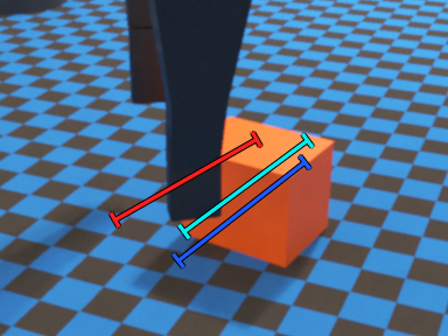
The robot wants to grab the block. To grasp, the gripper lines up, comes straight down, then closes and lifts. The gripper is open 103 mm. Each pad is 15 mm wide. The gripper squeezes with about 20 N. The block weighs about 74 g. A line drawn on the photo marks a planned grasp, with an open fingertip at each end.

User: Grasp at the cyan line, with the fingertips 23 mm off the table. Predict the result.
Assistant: It's held firmly, and lifts cleanly.
